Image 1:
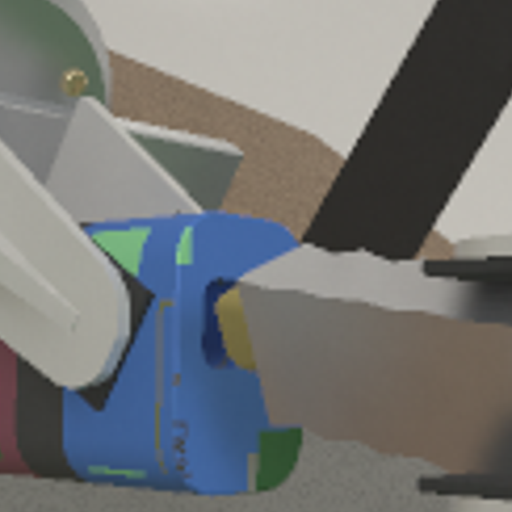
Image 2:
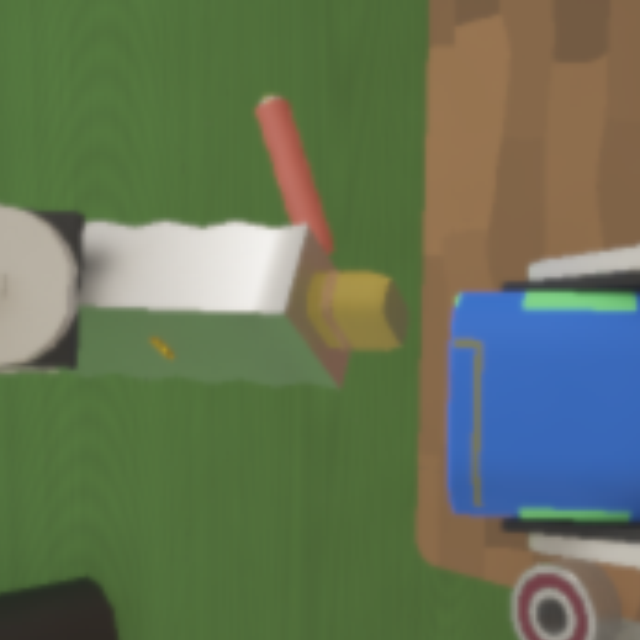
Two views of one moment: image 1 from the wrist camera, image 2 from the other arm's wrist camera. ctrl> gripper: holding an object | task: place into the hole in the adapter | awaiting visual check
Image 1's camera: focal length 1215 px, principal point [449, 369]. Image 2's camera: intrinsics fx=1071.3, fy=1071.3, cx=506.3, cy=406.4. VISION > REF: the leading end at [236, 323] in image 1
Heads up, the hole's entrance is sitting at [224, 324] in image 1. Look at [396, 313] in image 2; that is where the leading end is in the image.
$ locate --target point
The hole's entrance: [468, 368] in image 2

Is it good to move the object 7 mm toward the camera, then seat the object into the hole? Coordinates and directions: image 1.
No. That move goes the wrong way. Tilt the object's back end 8° up in the image, pivoting on its leading end. Turn it 26° clockwise, as seen from its back end. Shift the object 7 mm away from the camera. Then guide it straight in.

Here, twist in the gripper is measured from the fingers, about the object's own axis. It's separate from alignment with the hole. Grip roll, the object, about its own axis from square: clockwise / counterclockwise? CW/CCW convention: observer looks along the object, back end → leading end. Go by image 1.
counterclockwise
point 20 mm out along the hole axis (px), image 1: [331, 322]
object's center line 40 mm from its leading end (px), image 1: [478, 372]
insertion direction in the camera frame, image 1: [-0.82, -0.01, 0.58]
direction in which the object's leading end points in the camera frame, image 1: [-0.79, -0.16, 0.59]
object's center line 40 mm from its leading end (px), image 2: [116, 303]
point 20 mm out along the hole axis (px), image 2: [311, 365]
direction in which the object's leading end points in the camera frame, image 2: [0.97, 0.05, -0.24]
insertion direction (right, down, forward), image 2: [0.99, 0.03, -0.10]
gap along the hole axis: 9 mm
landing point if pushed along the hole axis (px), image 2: [469, 314]
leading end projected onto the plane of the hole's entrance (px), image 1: [188, 324]
